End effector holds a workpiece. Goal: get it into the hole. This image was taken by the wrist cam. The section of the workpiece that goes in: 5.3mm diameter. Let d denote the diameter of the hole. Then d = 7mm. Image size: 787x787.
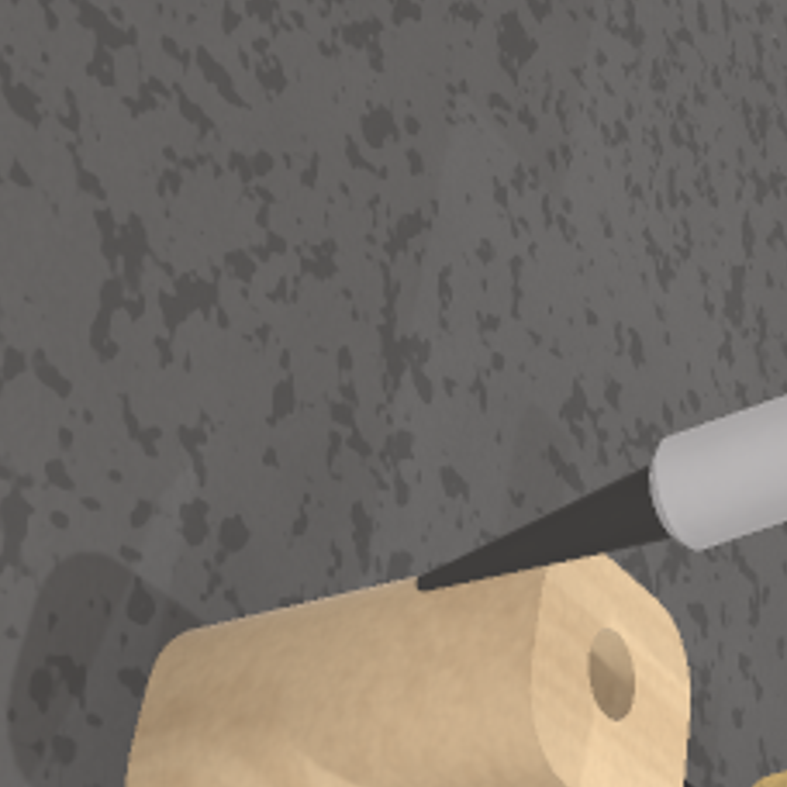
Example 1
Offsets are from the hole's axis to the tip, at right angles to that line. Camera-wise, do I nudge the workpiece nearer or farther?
farther
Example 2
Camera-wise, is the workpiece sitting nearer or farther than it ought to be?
nearer
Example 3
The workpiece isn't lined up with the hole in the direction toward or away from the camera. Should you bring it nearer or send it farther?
Farther
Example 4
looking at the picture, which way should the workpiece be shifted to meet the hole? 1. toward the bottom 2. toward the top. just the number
1
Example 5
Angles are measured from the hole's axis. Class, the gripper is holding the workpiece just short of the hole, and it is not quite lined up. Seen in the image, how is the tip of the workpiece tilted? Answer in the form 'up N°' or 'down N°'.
down 5°
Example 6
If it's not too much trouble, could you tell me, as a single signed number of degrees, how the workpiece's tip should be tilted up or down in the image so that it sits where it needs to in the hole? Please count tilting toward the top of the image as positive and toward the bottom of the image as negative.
+5°
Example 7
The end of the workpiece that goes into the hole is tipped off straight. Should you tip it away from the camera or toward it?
away
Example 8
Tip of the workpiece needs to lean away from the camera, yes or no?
Yes
